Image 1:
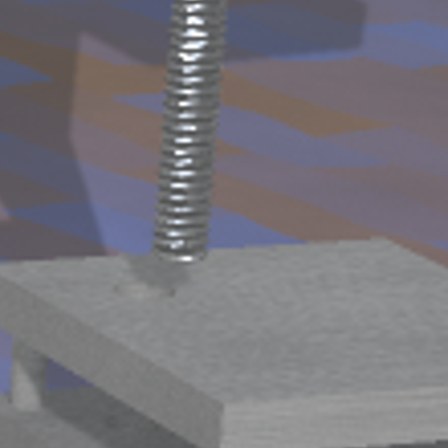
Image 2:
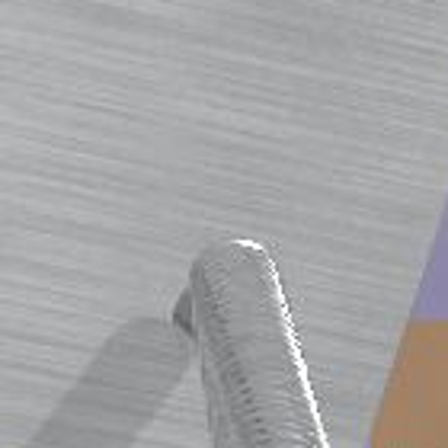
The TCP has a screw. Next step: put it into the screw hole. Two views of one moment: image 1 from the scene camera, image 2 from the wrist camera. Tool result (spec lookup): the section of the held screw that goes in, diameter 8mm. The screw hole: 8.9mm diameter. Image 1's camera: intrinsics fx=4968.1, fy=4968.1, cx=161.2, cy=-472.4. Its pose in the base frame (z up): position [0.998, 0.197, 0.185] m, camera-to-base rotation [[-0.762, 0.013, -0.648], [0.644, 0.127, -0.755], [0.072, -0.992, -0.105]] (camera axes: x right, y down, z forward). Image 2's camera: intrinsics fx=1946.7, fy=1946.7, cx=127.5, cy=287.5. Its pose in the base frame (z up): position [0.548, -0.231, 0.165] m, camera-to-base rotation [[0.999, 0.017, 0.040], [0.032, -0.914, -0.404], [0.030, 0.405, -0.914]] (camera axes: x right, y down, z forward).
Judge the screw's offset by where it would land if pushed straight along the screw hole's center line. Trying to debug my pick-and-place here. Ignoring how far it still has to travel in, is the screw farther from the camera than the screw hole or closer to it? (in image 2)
Closer
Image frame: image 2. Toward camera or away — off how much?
6.7 mm toward the camera.
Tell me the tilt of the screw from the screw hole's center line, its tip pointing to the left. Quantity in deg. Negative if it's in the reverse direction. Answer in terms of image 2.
0
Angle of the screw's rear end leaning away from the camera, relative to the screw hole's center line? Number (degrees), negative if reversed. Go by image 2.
-1
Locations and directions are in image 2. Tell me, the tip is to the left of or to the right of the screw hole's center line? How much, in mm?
1.6 mm right
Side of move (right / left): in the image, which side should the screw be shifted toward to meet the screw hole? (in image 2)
Left
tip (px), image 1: (179, 255)
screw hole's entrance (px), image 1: (144, 290)
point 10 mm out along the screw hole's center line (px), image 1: (149, 219)
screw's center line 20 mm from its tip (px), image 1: (191, 110)
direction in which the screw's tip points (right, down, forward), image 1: [-0.08, 0.99, 0.12]
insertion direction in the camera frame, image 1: [-0.07, 0.99, 0.11]
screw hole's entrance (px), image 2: (222, 320)
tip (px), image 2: (234, 279)
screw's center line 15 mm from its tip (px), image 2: (250, 356)
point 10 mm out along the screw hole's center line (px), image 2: (231, 371)
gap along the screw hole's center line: 6.7 mm
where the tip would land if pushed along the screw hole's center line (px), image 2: (228, 248)
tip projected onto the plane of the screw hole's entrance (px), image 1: (175, 303)
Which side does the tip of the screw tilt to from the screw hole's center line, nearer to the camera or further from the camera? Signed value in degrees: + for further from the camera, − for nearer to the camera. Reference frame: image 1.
1
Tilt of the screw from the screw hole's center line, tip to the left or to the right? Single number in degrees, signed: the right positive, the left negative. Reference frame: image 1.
0
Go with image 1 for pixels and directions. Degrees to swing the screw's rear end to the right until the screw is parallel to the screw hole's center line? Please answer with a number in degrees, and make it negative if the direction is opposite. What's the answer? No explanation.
0
